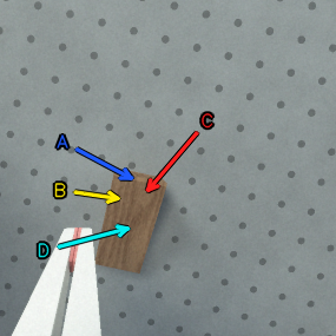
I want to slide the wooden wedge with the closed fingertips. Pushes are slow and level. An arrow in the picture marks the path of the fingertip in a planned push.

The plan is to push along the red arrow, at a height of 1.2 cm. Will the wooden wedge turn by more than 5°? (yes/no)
no
